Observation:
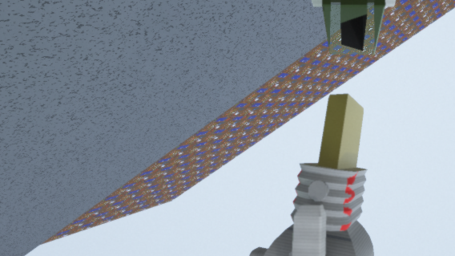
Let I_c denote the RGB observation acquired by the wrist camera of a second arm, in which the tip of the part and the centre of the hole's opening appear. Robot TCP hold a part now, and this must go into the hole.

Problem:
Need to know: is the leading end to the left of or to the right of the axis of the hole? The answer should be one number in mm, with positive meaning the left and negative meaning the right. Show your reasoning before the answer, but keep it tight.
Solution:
Leading end at [346, 100], hole at [352, 34]
Gap along the axis ≈ 17.1 mm
Pushed straight in, it lands at [346, 41]
Its miss has a component of 5.9 px to the left
Scale that way ≈ 3.56 px/mm
Offset = 5.9 / 3.56 = 1.7 mm
Answer: 1.7
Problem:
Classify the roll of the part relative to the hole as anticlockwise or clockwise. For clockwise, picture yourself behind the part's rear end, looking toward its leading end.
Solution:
anticlockwise
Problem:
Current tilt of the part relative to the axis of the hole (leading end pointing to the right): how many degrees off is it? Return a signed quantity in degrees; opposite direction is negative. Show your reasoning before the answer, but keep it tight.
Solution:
Leading end at [346, 100]
30 mm back along its center line: [329, 218]
If it were straight, that would be at [345, 220]
The difference has a component of 16.2 px to the left
At about 4.01 px/mm, that's 16.2 / 4.01 = 4.0 mm
Its rear end leans asin(4.0 / 30) = 8° that way, so its leading end points to the right
Answer: 8
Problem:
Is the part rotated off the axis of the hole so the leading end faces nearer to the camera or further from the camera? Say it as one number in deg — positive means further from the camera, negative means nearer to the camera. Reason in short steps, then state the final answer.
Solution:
Leading end at [346, 100]
30 mm back along its center line: [329, 218]
If it were straight, that would be at [345, 220]
The difference has a component of 0.8 px further from the camera
At about 0.5 px/mm, that's 0.8 / 0.5 = 1.6 mm
Its rear end leans asin(1.6 / 30) = 3° that way, so its leading end points nearer to the camera
Answer: -3
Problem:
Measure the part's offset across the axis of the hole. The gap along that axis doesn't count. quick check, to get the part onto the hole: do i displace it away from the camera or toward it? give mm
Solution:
toward the camera, 5.4 mm
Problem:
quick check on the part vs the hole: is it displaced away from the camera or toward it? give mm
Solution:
away from the camera, 5.4 mm
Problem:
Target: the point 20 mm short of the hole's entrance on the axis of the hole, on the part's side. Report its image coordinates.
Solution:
[352, 107]
